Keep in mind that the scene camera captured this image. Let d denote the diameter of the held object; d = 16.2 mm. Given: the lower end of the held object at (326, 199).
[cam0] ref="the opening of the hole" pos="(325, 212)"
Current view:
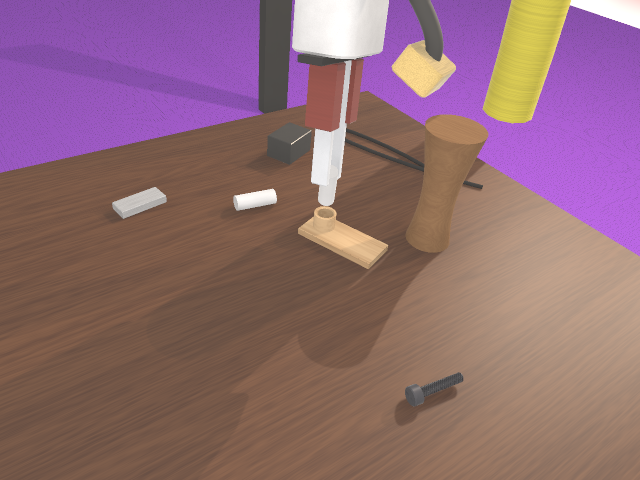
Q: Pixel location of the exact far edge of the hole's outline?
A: (325, 207)
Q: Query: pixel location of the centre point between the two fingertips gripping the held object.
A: (325, 180)
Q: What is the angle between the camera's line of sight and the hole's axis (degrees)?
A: 54
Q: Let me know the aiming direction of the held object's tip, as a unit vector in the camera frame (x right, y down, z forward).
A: [-0.08, 0.53, 0.84]
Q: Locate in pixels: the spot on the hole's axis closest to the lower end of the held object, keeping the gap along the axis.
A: (326, 199)
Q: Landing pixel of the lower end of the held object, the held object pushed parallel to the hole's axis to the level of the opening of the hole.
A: (324, 212)
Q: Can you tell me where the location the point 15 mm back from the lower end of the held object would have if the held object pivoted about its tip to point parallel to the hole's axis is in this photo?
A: (327, 186)
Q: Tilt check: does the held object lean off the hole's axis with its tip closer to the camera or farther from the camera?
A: farther
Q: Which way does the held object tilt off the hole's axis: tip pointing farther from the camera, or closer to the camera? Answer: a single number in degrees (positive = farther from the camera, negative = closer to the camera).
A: 19
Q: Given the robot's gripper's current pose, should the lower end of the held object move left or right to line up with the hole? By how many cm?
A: 0.08 cm right
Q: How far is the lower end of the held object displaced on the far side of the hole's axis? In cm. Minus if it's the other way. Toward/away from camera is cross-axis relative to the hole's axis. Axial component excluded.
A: -0.02
